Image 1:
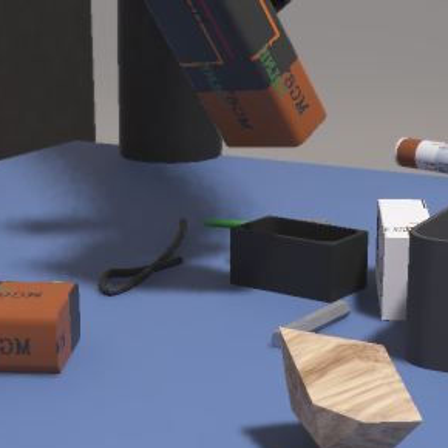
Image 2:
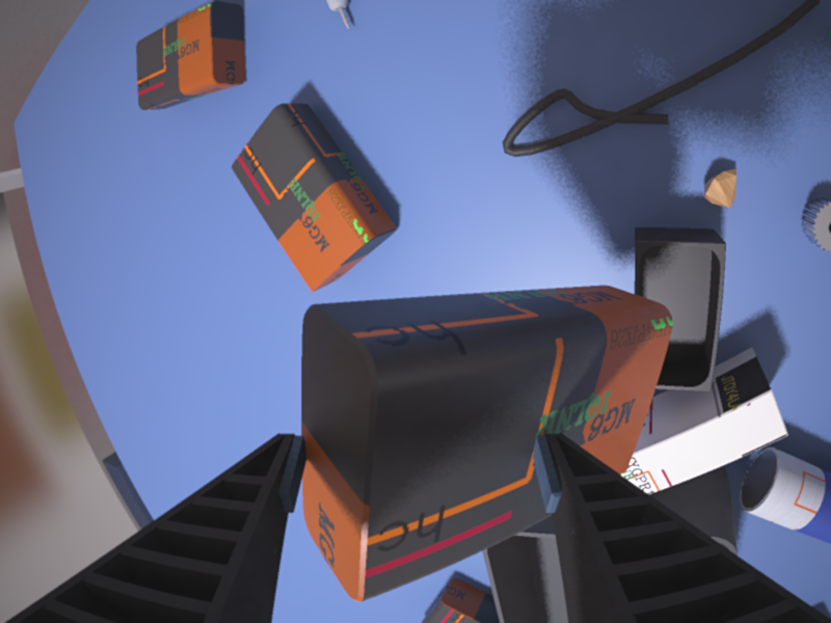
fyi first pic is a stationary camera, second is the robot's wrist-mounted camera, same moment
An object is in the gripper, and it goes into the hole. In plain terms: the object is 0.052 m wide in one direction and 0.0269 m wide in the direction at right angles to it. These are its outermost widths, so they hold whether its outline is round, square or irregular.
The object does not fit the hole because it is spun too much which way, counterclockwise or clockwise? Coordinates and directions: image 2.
clockwise

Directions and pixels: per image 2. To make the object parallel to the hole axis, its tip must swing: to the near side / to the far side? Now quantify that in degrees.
16.4° to the near side

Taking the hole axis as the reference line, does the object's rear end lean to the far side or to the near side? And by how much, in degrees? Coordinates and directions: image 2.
16.4° to the near side

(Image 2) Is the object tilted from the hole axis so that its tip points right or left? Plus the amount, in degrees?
27.7° right
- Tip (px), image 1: [276, 130]
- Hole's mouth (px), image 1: [299, 229]
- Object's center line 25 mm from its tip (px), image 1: [252, 87]
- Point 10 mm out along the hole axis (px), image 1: [299, 209]
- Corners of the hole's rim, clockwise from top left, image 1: [235, 227], [269, 216], [363, 230], [330, 243]
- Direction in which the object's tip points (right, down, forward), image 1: [0.44, 0.71, 0.56]
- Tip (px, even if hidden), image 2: [613, 382]
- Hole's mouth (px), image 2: [677, 320]
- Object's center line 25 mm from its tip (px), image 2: [558, 401]
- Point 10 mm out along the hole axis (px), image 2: [679, 330]
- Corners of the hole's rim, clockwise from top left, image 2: [639, 245], [721, 247], [707, 388], [633, 384]
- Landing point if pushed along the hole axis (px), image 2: [621, 318]
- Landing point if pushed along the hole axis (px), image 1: [274, 237]

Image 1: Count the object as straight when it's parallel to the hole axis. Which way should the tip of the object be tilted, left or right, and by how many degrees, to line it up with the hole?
Left, 26.0 degrees

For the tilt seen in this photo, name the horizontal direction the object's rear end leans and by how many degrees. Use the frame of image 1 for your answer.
Left, 26.0°
